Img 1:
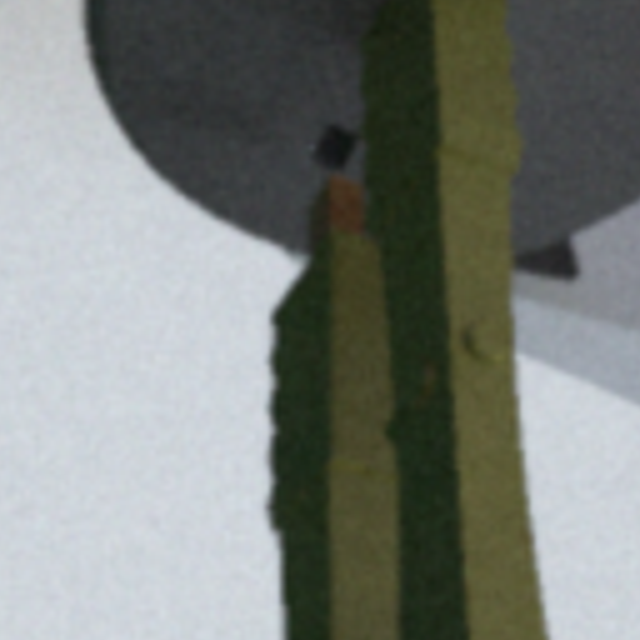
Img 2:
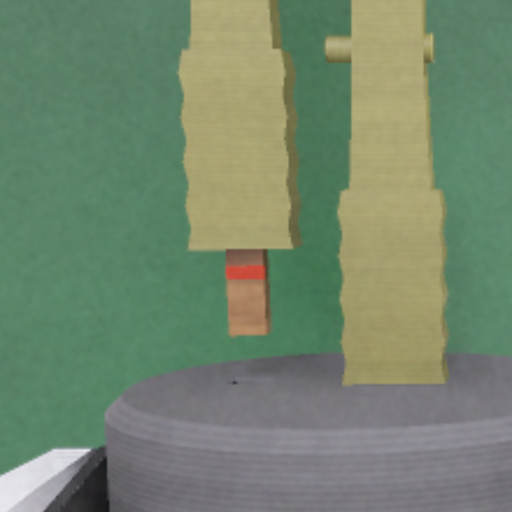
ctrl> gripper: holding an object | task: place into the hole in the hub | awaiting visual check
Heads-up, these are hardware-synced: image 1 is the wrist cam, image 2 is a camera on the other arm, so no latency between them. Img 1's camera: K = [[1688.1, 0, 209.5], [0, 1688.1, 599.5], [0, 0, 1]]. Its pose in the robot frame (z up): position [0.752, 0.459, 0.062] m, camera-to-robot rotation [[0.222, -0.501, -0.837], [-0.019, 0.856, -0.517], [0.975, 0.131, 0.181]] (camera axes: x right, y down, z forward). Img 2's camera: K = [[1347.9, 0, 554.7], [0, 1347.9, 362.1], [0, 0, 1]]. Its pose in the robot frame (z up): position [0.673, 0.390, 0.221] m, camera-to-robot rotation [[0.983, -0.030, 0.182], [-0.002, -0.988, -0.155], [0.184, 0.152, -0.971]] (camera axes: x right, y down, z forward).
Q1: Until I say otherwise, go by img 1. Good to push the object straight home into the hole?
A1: Yes. It's lined up and straight, so guide it straight in.
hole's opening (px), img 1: (333, 148)
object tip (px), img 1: (334, 194)
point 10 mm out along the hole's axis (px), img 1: (335, 251)
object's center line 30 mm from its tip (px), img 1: (337, 549)
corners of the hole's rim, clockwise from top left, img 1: (328, 124), (361, 136), (338, 171), (305, 160)
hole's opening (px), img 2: (251, 380)
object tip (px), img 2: (250, 334)
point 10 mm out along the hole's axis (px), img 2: (248, 278)
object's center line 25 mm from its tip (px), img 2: (238, 71)
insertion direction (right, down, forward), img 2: [0.00, 0.99, 0.15]
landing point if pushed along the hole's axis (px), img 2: (252, 380)
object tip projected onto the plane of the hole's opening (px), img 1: (333, 147)
